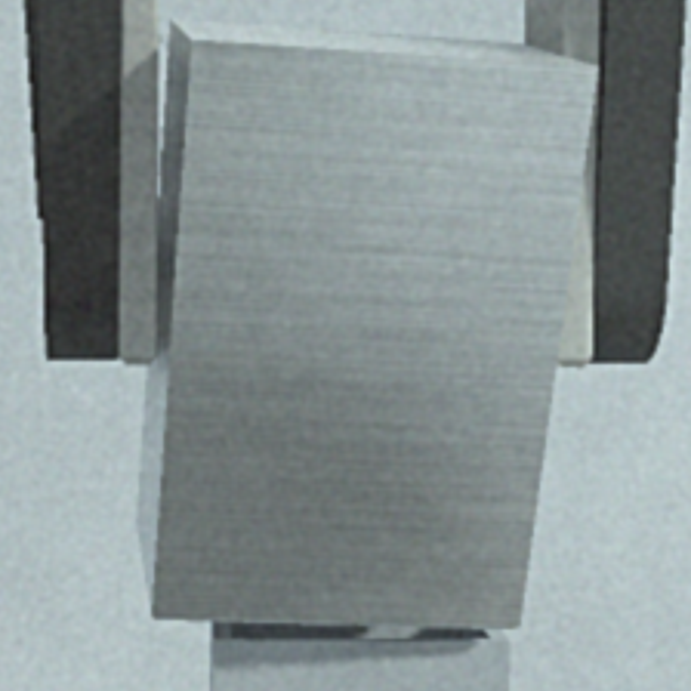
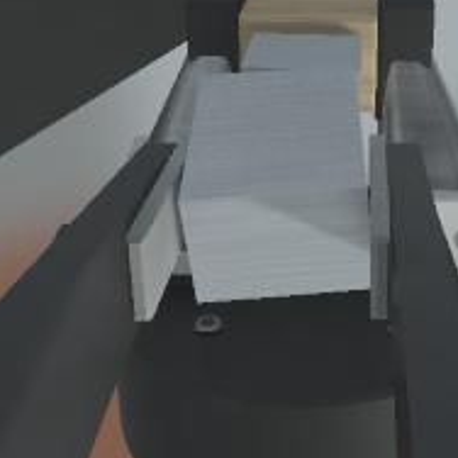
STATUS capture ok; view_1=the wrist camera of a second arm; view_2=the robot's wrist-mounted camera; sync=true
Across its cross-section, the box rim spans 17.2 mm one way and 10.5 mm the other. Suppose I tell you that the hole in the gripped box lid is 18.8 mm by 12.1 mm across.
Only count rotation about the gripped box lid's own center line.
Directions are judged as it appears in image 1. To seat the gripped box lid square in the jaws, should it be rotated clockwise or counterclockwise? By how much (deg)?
3° clockwise
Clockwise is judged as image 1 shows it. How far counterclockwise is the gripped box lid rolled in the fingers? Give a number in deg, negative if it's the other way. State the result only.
+3
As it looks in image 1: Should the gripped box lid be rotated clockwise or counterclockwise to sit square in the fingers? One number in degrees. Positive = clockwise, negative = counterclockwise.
+3
